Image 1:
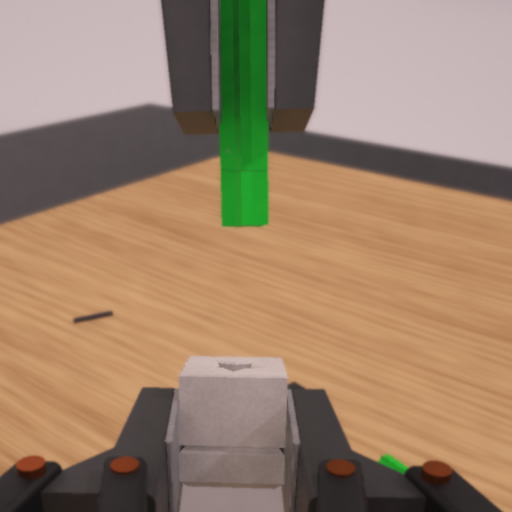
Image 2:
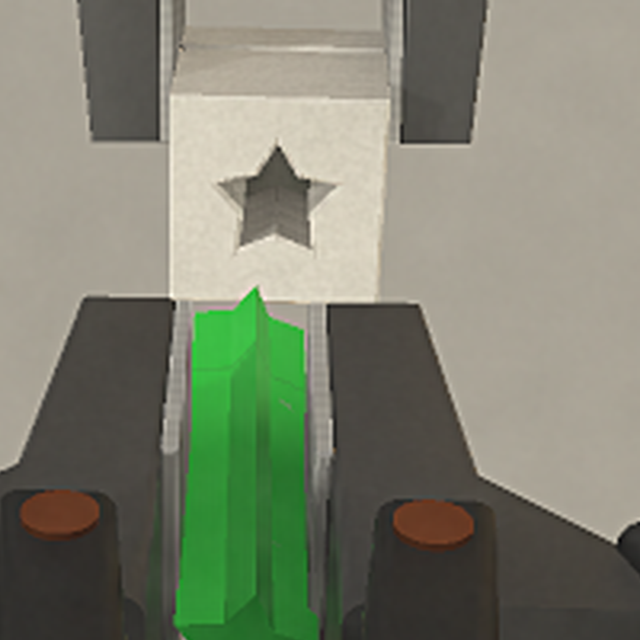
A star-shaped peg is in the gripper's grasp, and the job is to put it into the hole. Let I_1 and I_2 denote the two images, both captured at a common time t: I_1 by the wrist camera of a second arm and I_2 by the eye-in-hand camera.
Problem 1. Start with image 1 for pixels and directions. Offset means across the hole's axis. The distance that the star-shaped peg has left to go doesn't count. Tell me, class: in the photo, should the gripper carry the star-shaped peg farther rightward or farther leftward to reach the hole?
It should carry it farther leftward.

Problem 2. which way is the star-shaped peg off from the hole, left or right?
right

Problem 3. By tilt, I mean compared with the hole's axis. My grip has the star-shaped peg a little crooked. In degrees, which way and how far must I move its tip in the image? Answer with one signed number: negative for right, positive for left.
2.0°

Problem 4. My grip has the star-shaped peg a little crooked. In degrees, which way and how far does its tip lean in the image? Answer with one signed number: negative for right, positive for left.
-2.0°
